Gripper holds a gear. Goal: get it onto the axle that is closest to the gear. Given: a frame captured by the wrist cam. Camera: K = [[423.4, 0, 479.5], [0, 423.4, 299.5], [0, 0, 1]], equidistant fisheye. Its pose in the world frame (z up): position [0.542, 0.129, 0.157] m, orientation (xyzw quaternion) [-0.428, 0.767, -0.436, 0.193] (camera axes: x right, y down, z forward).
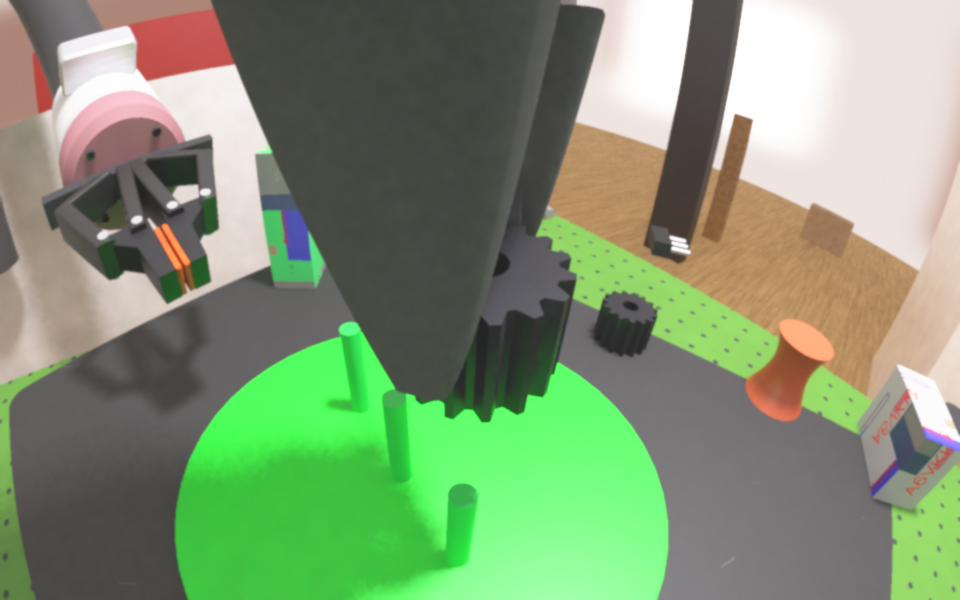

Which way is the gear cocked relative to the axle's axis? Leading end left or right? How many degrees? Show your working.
Leading end at (476, 358)
10 mm back along its center line: (478, 320)
If it were straight, that would be at (480, 317)
The difference has a component of 1.4 px left
At about 5.46 px/mm, that's 1.4 / 5.46 = 0.3 mm
Its top leans asin(0.3 / 10) = 2° that way, so its leading end points right
So: right, 2 deg
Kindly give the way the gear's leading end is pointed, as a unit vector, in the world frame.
[0.05, -0.07, -1.00]
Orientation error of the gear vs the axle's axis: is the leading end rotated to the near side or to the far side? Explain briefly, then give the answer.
If it were straight, the gear would be seen about 49° from end-on
It's seen about 44° from end-on
Its top leans 49 - 44 = 5° to the near side, so its leading end points to the far side
So: far side
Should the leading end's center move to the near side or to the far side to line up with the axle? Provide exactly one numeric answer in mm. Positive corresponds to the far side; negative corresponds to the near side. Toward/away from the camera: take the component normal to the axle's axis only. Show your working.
Leading end at (476, 358), axle at (463, 495)
Gap along the axis ≈ 35.9 mm
Pushed straight on, it lands at (466, 462)
Its miss has a component of 33.3 px to the far side
Scale that way ≈ 3.29 px/mm
Offset = 33.3 / 3.29 = 10.1 mm
So: -10.1
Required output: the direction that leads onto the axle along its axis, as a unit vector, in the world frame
[0.00, 0.00, -1.00]
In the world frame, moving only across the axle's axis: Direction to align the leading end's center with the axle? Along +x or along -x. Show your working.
Move right ≈ 0.0 mm, along [-0.61, -0.80, 0.00]
Move to the far side ≈ -10.1 mm, along [0.80, -0.61, 0.00]
x: 0.0 × -0.61 + -10.1 × 0.8 = -8.1 mm
So: -x
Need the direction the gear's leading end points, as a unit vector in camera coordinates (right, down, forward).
[-0.05, 0.79, 0.61]
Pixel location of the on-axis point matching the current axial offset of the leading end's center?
(472, 394)
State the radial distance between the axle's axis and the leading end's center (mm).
10.1 mm
